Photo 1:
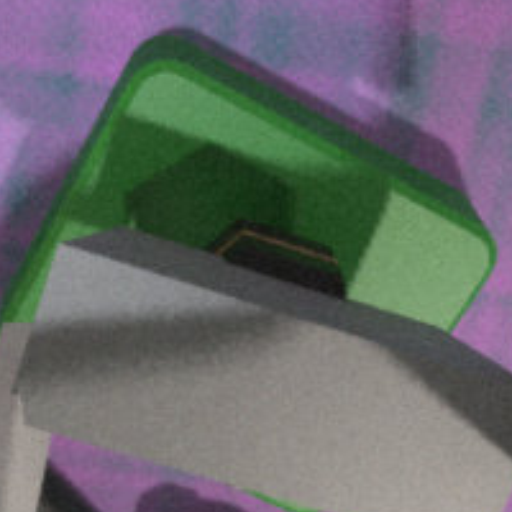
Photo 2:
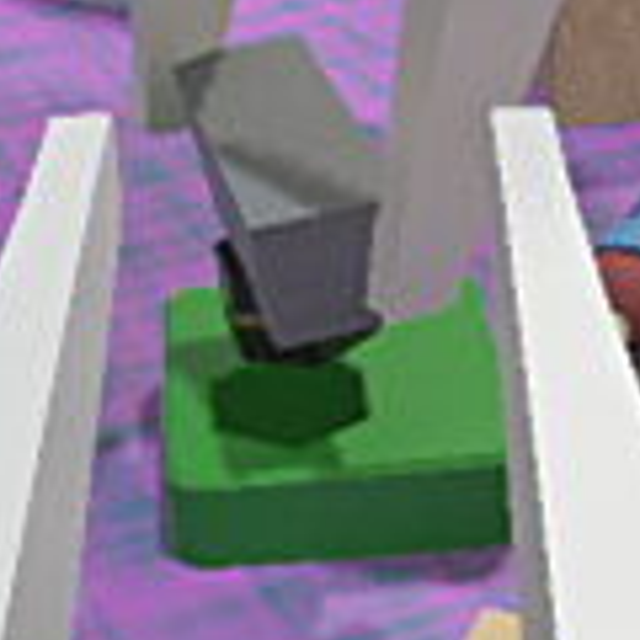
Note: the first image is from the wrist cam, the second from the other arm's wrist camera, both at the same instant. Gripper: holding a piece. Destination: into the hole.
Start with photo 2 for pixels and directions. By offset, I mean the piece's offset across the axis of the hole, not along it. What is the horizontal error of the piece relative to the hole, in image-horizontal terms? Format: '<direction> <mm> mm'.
right 2.7 mm

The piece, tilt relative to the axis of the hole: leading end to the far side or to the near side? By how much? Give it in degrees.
1.3° to the far side

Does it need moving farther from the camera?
No.

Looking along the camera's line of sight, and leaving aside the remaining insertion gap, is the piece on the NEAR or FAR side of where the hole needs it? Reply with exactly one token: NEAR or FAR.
FAR

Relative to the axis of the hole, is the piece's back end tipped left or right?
Left

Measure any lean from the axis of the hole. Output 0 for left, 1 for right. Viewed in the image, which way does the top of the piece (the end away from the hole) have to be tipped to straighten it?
1

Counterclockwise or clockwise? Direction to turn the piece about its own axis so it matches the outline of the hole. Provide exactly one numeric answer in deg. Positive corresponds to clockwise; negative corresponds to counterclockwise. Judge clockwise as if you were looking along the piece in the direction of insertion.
9.7

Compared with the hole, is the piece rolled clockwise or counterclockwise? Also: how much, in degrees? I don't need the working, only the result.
9.7° counterclockwise
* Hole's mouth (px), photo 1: (211, 238)
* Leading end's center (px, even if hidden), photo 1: (256, 303)
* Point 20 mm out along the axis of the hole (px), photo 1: (218, 295)
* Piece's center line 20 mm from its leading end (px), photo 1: (269, 358)
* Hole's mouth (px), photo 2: (289, 398)
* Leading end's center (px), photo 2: (302, 327)
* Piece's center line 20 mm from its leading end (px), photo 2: (288, 213)
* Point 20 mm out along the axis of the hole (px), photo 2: (282, 284)
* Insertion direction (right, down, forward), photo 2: [0.06, 0.89, 0.45]
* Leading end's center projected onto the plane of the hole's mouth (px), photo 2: (304, 368)
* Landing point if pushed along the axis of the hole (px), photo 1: (252, 282)
